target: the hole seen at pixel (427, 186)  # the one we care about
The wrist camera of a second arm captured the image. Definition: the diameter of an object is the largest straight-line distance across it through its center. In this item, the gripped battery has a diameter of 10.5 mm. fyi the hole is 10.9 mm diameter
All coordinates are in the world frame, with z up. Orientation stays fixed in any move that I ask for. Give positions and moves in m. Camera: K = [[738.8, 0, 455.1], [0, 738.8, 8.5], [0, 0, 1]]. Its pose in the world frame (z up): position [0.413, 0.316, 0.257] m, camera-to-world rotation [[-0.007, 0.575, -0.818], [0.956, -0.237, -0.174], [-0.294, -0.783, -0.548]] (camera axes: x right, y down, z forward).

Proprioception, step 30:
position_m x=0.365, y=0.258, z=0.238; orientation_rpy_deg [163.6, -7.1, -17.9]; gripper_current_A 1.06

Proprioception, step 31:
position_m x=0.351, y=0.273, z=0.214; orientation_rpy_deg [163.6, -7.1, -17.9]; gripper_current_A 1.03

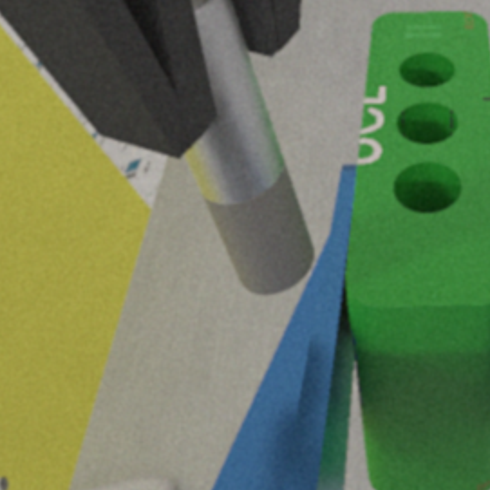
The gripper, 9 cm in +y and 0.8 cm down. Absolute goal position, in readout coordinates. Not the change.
x=0.351, y=0.363, z=0.206
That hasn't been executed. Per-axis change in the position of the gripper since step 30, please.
x=-0.014, y=0.015, z=-0.024
